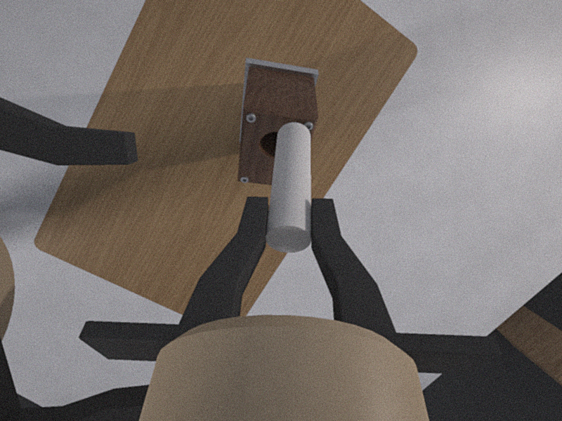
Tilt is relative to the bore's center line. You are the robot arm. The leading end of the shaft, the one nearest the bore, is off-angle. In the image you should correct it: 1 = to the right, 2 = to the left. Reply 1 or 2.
2
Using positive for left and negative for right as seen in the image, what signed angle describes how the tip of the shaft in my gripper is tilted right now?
-2.9°
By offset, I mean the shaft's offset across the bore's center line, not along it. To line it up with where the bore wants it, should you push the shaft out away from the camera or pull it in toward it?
Push out
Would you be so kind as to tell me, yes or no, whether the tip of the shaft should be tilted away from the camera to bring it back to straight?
No
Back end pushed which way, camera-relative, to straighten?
Away from the camera.
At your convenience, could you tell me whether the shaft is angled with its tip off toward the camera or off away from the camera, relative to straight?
Away
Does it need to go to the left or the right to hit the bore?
left
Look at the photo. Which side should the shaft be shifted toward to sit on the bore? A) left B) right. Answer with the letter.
A
